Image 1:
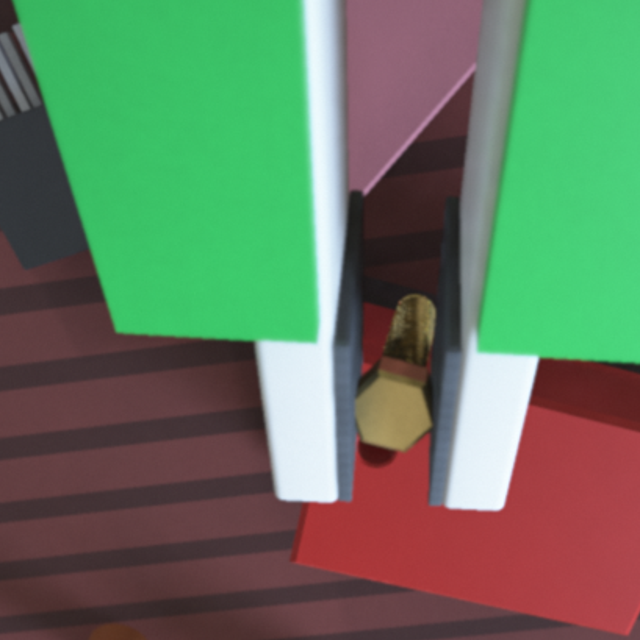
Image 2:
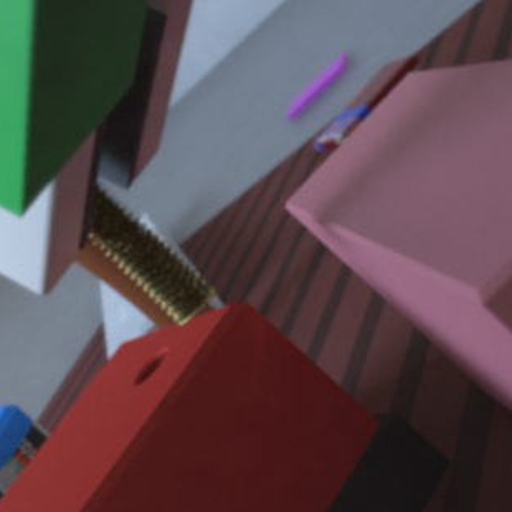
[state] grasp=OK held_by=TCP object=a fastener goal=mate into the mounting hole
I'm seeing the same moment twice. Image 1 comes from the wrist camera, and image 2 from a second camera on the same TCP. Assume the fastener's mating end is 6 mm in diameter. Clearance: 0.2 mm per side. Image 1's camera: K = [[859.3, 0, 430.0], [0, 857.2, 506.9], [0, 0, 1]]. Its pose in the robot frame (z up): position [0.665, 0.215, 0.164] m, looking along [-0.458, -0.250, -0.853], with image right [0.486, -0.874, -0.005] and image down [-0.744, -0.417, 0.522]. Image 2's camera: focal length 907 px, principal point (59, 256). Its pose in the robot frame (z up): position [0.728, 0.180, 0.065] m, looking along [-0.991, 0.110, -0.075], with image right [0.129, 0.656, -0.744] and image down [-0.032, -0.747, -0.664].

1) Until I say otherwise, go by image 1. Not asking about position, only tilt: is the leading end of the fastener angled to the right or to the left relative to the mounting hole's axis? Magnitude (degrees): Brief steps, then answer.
Leading end at (415, 313)
30 mm back along its center line: (394, 401)
If it were straight, that would be at (410, 398)
The difference has a component of 15.5 px to the left
At about 8.58 px/mm, that's 15.5 / 8.58 = 1.8 mm
Its tail end leans asin(1.8 / 30) = 3° that way, so its leading end points to the right
=> Right, 3°
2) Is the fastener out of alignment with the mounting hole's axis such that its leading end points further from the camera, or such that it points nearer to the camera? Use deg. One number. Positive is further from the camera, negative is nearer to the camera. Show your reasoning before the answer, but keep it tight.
If it were straight, the fastener would be seen about 19° from end-on
It's seen about 20° from end-on
Its tail end leans 20 - 19 = 1° further from the camera, so its leading end points nearer to the camera
=> -1
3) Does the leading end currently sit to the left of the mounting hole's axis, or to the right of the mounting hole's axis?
Right
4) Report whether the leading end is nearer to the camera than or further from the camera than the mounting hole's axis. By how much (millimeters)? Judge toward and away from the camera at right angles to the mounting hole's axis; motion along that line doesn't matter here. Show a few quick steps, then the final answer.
Image 1: leading end at (415, 313), mounting hole at (375, 448)
Image 2: leading end at (197, 308), mounting hole at (150, 366)
Let g be the gap along the axis, d the offset away from image 1's camera, and s the offset to the right in image 1
s ≈ 4.1 mm
In image 1 it looks -20.4 mm out along the axis: 0.47 g + 0.88 d - 0.03 s = -20.4
In image 2 it looks 0.4 mm out along the axis: 0.97 g + 0.2 d - 0.1 s = 0.4
Solving: g = 6.3 mm, d = -26.4 mm
=> Nearer, 26.4 mm
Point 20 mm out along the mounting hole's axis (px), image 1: (368, 511)
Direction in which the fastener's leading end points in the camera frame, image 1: [0.07, -0.53, 0.84]
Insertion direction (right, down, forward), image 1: [0.00, -0.52, 0.85]
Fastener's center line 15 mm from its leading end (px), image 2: (103, 215)
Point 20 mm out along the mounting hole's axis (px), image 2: (45, 272)
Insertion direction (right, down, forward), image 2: [0.74, 0.66, 0.08]
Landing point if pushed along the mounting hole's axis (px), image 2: (238, 344)
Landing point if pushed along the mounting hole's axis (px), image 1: (416, 299)
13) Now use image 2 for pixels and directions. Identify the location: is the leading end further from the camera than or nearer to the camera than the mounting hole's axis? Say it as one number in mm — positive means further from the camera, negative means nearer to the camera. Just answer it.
-24.8
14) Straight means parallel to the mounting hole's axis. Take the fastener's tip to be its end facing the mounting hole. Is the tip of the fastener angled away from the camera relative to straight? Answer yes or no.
no
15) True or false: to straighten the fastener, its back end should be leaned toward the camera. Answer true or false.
true
